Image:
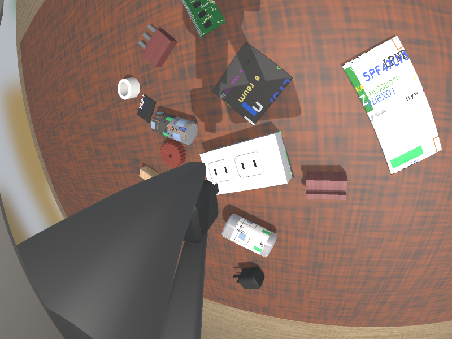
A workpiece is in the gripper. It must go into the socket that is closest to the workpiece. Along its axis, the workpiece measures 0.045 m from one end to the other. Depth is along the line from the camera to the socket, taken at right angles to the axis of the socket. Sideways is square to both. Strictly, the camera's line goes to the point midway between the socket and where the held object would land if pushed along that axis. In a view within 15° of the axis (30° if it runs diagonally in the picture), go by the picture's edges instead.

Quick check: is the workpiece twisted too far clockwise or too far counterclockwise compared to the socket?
clockwise

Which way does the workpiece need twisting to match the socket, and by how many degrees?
Counterclockwise, 17°

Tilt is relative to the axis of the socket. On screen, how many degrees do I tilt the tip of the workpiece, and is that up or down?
10°, down
